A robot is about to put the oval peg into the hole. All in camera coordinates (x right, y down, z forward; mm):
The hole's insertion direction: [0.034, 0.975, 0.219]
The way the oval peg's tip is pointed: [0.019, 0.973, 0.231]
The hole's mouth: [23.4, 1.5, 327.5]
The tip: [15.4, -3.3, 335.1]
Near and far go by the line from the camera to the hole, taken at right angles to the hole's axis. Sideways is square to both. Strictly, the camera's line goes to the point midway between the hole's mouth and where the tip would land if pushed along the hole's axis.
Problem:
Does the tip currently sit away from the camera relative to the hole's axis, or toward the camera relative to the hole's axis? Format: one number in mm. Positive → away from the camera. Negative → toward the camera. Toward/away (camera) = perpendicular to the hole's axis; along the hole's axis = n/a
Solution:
+8
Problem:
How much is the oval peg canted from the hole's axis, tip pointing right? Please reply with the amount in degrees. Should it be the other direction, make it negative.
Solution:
-1
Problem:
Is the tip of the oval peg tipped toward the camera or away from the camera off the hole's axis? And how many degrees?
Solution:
1° away
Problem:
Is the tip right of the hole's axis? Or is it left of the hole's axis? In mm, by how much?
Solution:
8 mm left
